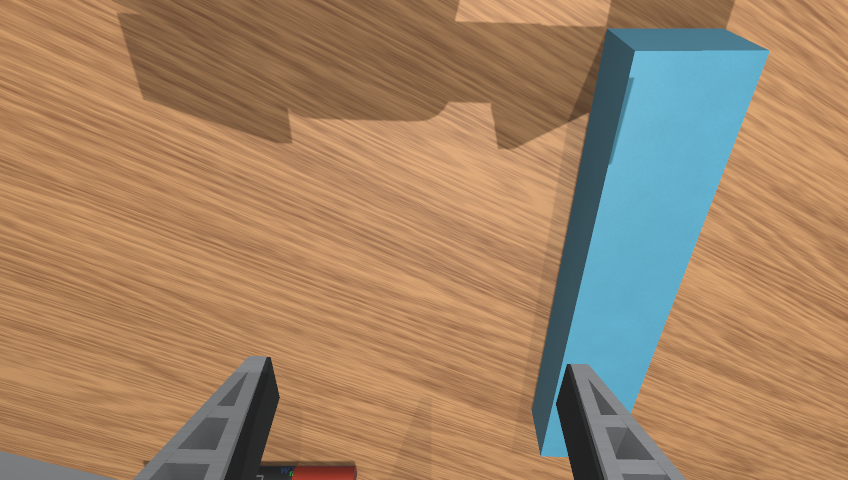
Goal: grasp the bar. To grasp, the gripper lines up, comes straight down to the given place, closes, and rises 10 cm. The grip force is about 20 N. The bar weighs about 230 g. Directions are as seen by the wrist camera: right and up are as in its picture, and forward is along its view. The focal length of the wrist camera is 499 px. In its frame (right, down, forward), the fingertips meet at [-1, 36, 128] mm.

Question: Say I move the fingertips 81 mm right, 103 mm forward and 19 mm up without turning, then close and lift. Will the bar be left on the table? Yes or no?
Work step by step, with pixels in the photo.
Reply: Open fingertips: [517, 275] and [674, 278]
Their height above the table: 7 mm
Way in: clear.
The fingers overlap it by 22 mm from their tips.
Width at the pads: 40 mm
Once gripped, the pads press on it head-on.
Weight: about 230 g
Center of mass: [611, 290], 2 mm horizontally from the middle of where it's gripped
The pads can hold that.
Answer: No
